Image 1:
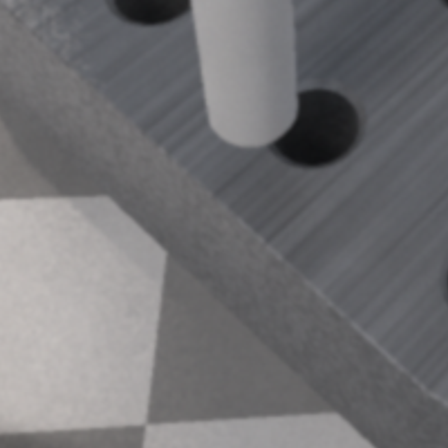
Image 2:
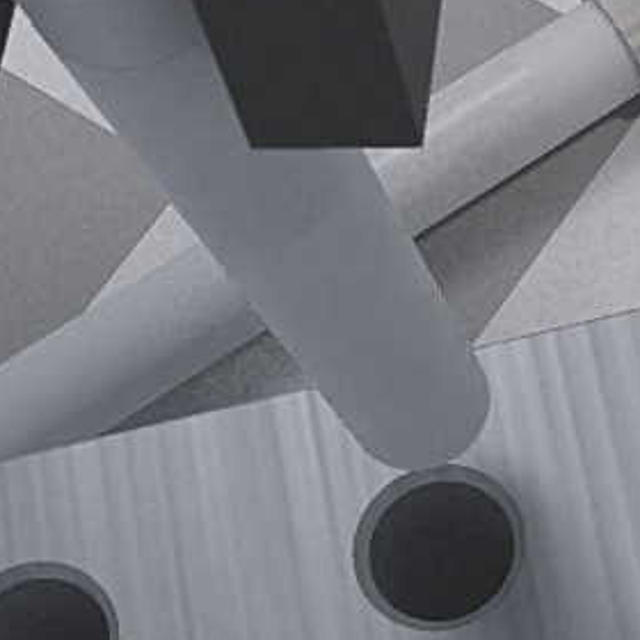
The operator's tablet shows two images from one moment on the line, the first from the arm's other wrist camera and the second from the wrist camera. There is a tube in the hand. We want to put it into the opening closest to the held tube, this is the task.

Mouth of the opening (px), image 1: [315, 122]
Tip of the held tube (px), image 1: [253, 112]
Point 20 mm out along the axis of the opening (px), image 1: [305, 32]
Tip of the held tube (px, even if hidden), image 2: [421, 406]
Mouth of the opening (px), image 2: [439, 546]
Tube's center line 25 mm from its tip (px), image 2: [335, 275]
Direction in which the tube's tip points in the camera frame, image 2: [0.02, 0.33, 0.94]
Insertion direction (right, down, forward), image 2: [0.03, 0.37, 0.93]
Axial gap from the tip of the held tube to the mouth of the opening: 9.2 mm
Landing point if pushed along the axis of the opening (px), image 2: [447, 450]
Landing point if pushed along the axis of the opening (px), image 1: [260, 151]

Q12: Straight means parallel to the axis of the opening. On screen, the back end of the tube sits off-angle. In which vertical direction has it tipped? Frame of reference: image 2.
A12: Down

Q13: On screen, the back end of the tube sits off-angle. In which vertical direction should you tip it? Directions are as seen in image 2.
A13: Up

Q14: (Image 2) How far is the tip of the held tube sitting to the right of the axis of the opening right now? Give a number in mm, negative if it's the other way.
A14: 0.1

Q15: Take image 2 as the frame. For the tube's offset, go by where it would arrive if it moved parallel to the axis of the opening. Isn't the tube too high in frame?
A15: Yes

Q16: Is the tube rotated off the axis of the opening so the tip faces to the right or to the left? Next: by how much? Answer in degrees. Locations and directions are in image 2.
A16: 0°

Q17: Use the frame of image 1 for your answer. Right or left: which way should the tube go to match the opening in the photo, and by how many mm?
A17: Right, 6.6 mm

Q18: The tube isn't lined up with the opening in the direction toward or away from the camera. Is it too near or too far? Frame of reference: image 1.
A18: Too near
